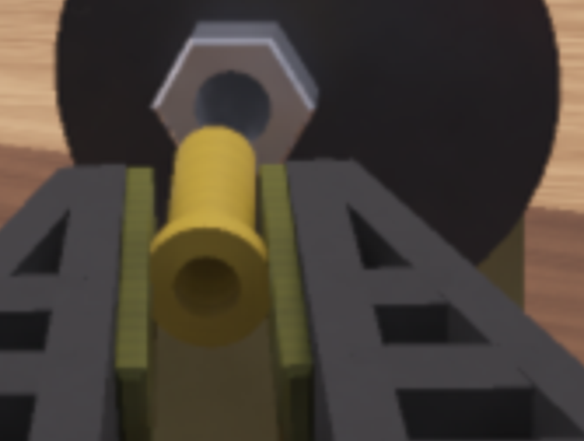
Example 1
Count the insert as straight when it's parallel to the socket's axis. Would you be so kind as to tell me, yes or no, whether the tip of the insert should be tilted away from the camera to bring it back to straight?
Yes

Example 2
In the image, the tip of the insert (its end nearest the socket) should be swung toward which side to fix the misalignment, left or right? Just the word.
right

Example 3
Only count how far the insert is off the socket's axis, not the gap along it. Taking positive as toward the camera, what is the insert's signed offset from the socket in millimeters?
-0.9 mm
